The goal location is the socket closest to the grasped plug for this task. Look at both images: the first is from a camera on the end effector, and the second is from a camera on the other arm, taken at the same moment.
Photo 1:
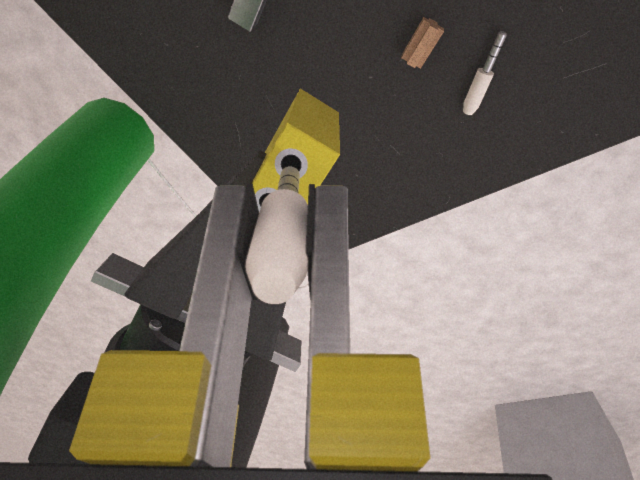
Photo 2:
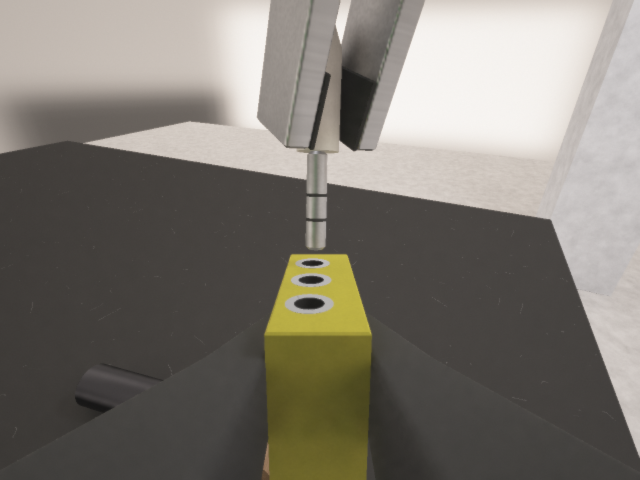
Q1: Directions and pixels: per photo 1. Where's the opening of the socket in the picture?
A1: [291, 164]
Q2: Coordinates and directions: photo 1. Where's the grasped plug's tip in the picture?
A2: [290, 174]
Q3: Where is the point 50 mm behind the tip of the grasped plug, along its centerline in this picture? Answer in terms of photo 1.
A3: [279, 247]
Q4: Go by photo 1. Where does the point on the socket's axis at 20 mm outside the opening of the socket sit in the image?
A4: [285, 187]
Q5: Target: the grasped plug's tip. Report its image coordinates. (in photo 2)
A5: [315, 248]
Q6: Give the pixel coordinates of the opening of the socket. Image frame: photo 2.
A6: [312, 263]
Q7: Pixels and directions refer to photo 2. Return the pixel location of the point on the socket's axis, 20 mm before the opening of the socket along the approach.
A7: [312, 201]
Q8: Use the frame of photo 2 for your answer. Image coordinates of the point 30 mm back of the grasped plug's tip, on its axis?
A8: [317, 151]
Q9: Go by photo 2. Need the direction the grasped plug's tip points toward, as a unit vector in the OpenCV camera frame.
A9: [-0.02, 0.99, 0.17]
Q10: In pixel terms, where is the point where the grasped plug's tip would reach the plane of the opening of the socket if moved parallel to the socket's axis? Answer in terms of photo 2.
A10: [315, 264]
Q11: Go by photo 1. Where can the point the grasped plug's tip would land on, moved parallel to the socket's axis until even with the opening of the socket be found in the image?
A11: [291, 169]
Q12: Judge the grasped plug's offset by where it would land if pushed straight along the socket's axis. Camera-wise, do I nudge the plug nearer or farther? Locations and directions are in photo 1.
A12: nearer
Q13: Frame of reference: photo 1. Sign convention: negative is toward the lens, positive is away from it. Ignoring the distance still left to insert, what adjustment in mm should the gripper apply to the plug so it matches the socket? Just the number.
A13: -1.6
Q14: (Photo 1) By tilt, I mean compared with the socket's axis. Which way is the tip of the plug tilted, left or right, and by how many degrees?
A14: Left, 2 degrees
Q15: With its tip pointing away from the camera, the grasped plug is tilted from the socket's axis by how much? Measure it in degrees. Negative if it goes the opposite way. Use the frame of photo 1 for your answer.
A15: 2
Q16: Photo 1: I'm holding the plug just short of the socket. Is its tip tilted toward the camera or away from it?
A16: Away from the camera.
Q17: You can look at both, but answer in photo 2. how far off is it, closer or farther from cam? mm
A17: closer, 1.4 mm
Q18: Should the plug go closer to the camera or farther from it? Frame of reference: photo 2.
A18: Farther
